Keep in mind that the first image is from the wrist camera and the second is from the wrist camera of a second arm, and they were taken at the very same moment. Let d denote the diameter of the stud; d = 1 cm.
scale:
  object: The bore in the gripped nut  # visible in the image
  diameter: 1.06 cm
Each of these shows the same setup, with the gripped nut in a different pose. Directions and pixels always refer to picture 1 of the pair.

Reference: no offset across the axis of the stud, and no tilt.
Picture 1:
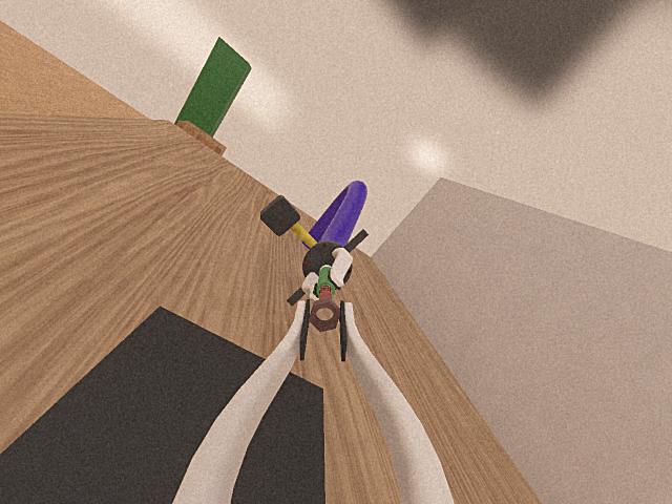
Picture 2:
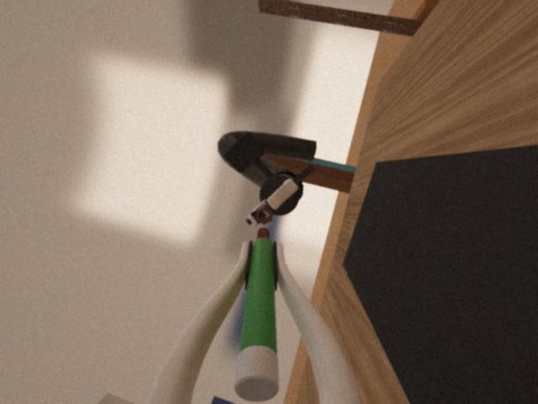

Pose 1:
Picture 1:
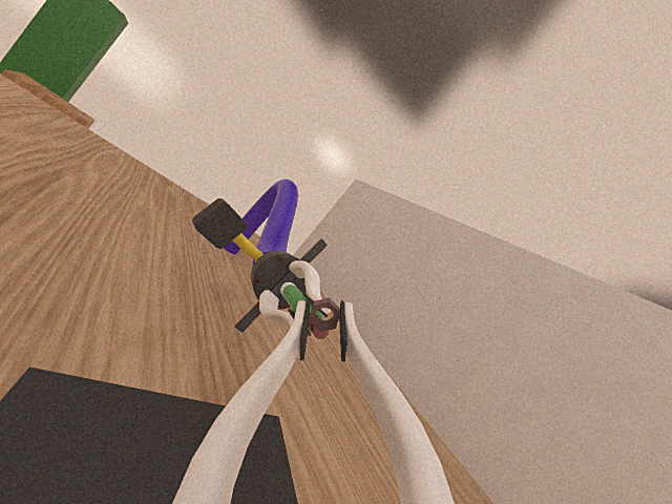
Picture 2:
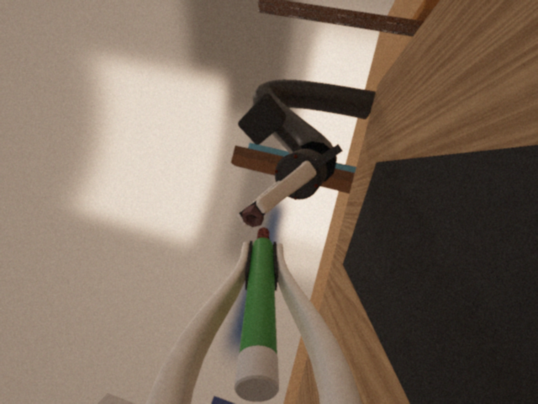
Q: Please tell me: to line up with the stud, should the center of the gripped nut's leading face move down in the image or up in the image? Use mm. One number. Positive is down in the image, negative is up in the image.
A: +13.8
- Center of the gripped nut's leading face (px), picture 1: [324, 311]
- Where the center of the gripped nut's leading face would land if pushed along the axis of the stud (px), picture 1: [323, 310]

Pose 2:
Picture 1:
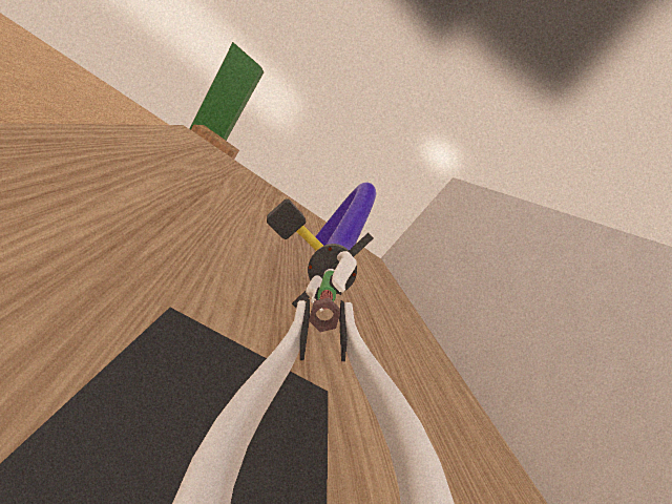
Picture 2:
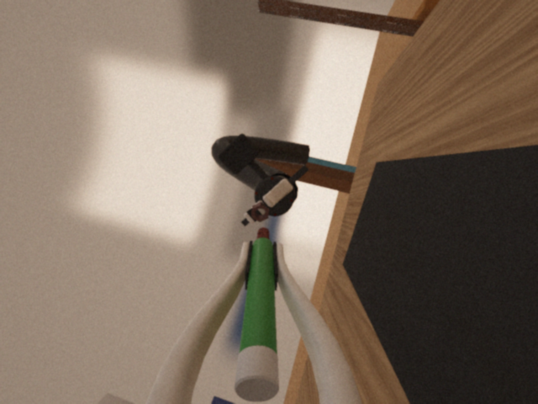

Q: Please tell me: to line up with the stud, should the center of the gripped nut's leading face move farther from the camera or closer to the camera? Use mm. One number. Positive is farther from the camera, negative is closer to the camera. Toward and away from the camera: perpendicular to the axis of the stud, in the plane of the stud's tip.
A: +4.3
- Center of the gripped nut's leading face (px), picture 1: [324, 311]
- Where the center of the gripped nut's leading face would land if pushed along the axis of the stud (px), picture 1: [327, 297]

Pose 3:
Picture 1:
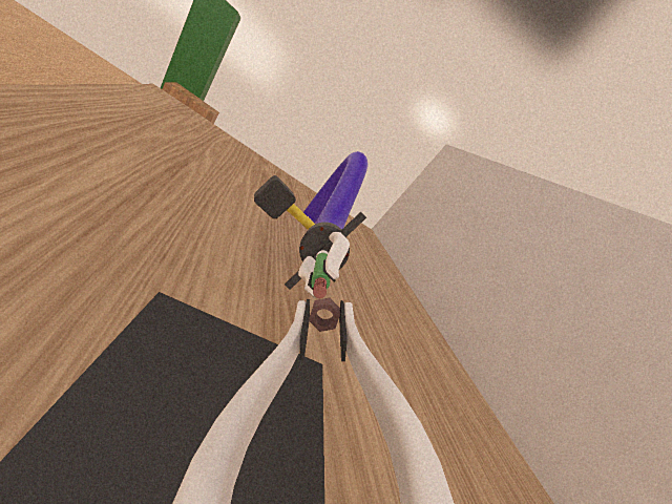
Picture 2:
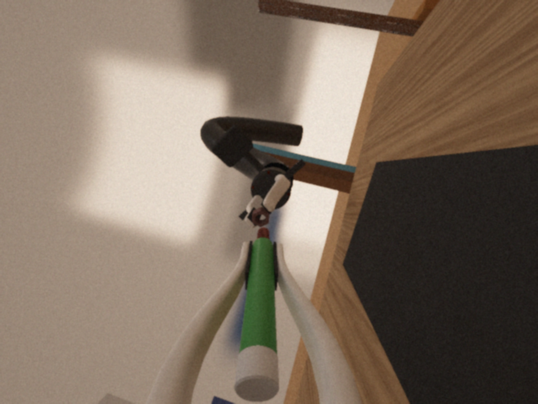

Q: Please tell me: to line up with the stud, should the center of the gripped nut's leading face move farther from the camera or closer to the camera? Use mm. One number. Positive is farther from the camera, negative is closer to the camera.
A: +0.5
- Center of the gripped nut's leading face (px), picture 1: [325, 310]
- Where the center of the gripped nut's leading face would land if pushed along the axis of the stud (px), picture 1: [326, 292]

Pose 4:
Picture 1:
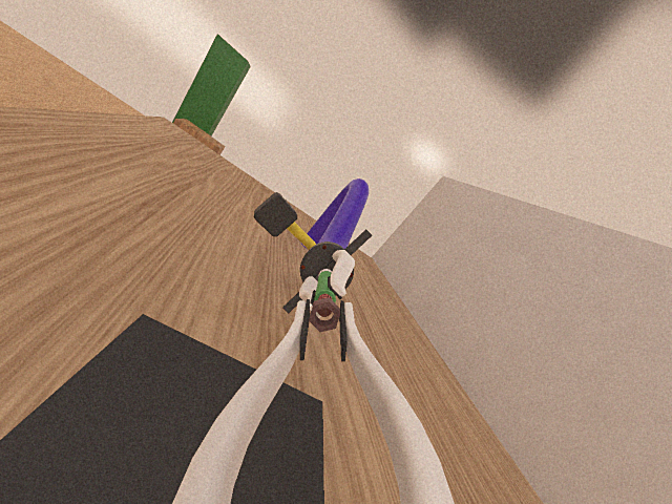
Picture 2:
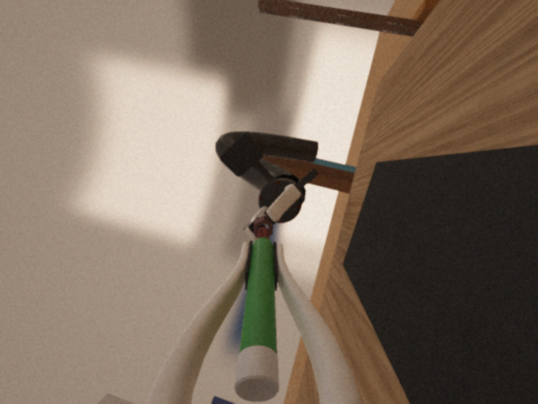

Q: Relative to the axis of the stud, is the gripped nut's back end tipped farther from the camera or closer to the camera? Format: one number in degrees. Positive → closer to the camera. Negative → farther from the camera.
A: 0

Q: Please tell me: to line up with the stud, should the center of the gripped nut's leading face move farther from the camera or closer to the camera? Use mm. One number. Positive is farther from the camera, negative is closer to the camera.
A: +0.1
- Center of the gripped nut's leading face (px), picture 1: [324, 311]
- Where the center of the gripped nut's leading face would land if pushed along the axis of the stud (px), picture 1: [324, 309]
